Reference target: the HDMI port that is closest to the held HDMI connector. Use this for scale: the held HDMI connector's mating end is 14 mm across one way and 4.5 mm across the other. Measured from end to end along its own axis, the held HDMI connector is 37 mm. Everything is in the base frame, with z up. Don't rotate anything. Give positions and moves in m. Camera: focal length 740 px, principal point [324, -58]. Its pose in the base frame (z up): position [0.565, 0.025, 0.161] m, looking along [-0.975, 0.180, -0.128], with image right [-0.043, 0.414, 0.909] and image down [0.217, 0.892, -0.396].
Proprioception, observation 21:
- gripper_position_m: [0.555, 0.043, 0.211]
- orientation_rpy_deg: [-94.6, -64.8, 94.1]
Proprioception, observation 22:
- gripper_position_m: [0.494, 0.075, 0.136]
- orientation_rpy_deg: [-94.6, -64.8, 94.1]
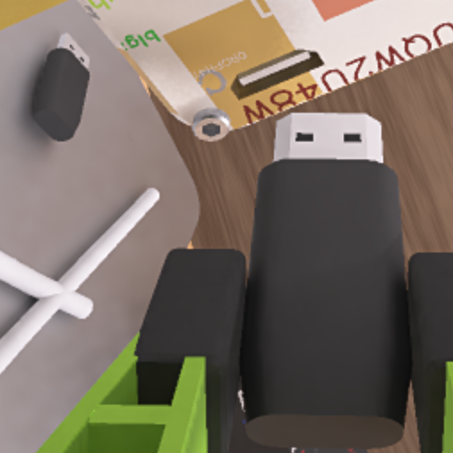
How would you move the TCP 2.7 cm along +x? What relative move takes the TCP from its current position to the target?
[0.027, 0.000, 0.000]
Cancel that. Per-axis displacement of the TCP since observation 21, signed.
[-0.061, 0.032, -0.075]
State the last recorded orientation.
[-94.6, -64.8, 94.1]
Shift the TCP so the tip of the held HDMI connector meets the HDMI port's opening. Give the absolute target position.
[0.484, 0.069, 0.130]
